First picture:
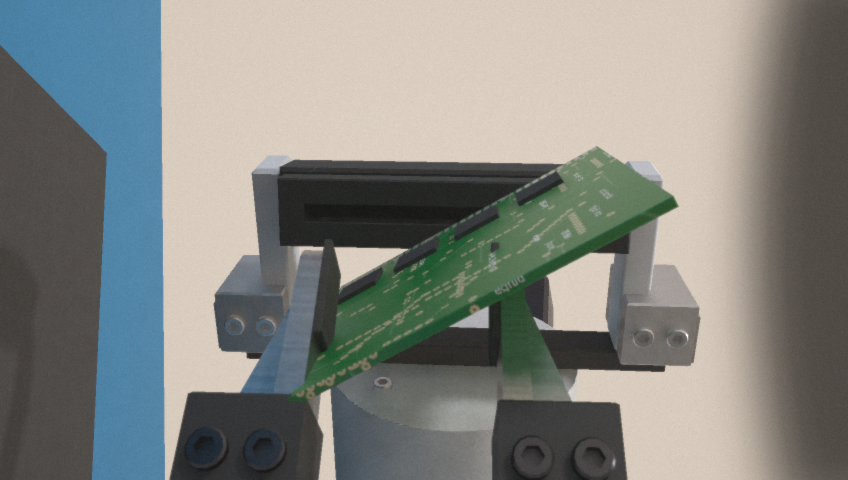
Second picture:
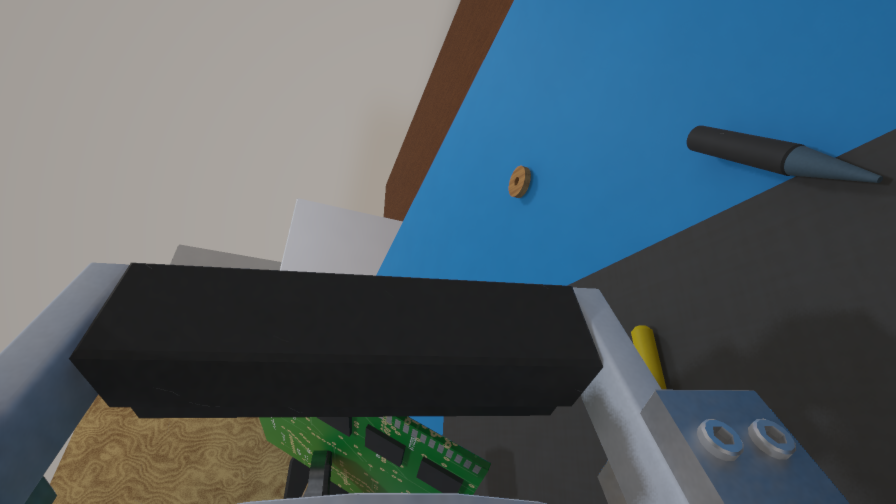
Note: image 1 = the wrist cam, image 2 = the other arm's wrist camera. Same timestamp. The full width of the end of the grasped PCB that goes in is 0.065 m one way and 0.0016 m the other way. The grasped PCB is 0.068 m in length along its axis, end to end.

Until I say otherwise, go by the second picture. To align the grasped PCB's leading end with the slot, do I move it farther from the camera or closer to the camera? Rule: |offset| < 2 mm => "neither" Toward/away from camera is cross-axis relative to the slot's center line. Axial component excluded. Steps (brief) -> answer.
Leading end at x=348, y=386, slot at x=364, y=380
Gap along the axis ≈ 0.6 mm
Pushed straight in, it lands at x=348, y=385
Its miss has a component of 3.9 px closer to the camera
Scale that way ≈ 4.42 px/mm
Offset = 3.9 / 4.42 = 0.9 mm
Final answer: neither

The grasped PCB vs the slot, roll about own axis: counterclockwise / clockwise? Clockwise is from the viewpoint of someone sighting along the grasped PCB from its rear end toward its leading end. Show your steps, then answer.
Across its leading end, its midline runs from x=232, y=320 to x=484, y=463
Matched to the slot, that would run from x=185, y=386 to x=493, y=386
So it's rolled about 30° counterclockwise
Final answer: Counterclockwise

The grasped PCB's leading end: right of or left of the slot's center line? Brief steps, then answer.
Leading end at x=348, y=386, slot at x=364, y=380
Gap along the axis ≈ 0.6 mm
Pushed straight in, it lands at x=348, y=385
Its miss has a component of 15.6 px left
Scale that way ≈ 4.86 px/mm
Offset = 15.6 / 4.86 = 3.2 mm
Final answer: Left

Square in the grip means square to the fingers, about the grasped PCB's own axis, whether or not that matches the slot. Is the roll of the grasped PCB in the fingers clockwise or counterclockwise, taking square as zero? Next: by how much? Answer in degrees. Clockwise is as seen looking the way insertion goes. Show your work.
Across its leading end, its midline runs from x=232, y=320 to x=484, y=463
Square in the fingers, that would run from x=185, y=386 to x=493, y=386
So it's rolled about 30° counterclockwise
Final answer: Counterclockwise, 30°
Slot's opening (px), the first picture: x=452, y=216
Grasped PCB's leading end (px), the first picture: x=466, y=221
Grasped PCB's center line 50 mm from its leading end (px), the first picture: x=459, y=282
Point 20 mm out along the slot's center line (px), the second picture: x=361, y=421
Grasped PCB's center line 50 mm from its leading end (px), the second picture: x=349, y=470
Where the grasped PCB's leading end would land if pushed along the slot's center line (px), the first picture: x=466, y=220
